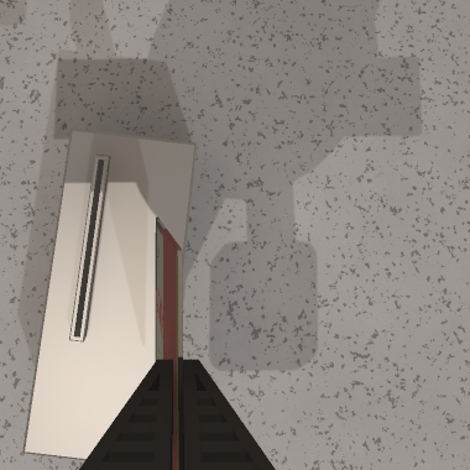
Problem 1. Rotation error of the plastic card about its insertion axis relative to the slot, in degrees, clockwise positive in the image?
-7
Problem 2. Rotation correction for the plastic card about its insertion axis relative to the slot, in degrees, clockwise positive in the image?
+7
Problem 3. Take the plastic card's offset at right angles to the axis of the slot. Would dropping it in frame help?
No
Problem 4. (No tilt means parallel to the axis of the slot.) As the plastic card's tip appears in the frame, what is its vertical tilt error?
Tip tilted down
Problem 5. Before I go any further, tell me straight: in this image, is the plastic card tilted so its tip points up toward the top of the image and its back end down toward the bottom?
No
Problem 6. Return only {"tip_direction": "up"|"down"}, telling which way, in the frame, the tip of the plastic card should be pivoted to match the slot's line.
{"tip_direction": "up"}
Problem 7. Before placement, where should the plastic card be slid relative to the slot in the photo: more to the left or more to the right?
It should be slid more to the left.
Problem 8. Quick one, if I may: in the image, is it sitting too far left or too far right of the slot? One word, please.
right
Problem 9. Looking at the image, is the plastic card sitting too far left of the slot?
No
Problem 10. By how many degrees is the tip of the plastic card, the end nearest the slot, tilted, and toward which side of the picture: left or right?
4° to the left
